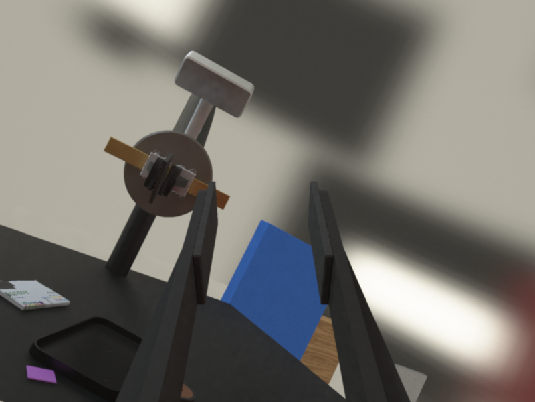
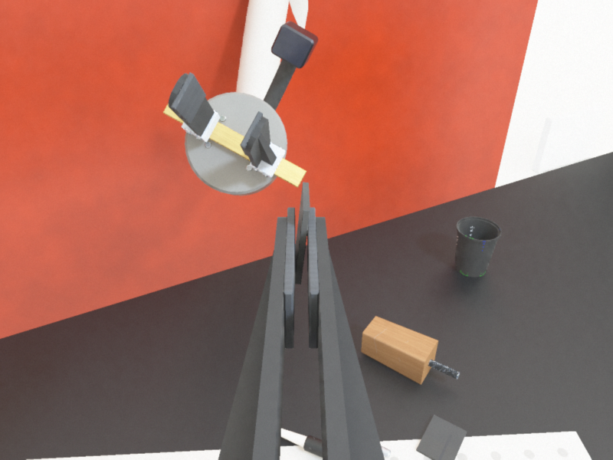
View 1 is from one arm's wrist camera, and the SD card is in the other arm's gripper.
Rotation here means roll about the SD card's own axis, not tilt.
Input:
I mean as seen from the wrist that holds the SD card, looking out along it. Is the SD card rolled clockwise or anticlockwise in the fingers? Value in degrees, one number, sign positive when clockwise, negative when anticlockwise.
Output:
6
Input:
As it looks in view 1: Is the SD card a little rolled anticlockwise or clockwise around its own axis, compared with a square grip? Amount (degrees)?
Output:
anticlockwise, 6 degrees
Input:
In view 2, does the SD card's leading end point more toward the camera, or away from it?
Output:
away
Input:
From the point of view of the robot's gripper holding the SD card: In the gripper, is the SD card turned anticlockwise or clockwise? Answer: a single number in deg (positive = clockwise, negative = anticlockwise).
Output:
6
